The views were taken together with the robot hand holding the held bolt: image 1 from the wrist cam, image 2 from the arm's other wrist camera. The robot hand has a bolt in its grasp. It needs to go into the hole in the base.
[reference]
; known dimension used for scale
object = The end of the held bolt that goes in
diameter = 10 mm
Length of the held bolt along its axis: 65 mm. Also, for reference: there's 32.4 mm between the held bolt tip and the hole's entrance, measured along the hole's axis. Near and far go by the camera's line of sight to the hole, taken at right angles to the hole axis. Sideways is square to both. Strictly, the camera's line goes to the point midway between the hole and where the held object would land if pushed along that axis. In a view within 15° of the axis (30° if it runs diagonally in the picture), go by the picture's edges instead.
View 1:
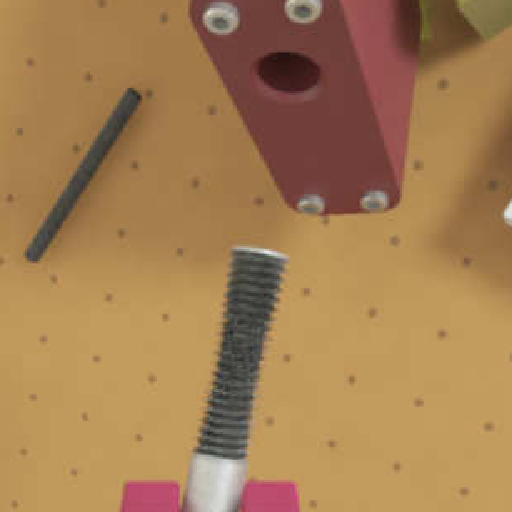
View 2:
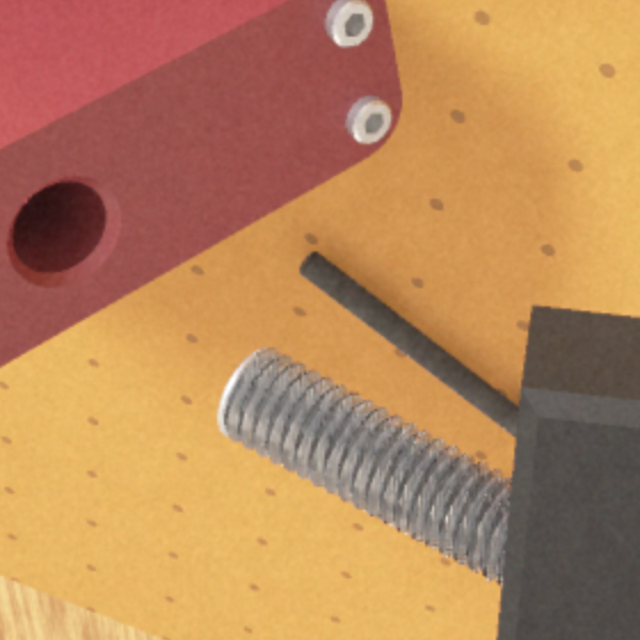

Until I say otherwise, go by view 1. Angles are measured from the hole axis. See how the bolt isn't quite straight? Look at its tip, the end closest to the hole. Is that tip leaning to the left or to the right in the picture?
Right
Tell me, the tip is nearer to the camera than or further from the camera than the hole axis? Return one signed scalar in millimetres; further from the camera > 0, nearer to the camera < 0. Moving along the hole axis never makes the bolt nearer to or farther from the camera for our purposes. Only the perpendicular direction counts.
+1.0
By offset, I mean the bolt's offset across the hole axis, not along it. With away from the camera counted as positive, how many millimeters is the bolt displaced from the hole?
1.0 mm
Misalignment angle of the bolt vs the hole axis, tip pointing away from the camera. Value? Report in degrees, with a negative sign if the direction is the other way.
-21
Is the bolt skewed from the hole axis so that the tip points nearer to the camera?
Yes
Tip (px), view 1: [260, 252]
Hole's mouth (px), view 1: [287, 78]
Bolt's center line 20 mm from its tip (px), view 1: [236, 373]
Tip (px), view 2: [246, 390]
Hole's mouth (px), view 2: [65, 232]
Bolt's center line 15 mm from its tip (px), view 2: [376, 461]
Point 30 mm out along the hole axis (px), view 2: [224, 380]
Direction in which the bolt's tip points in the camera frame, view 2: [-0.87, -0.46, 0.19]
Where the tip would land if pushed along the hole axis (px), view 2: [73, 231]
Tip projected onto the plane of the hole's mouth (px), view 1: [287, 81]
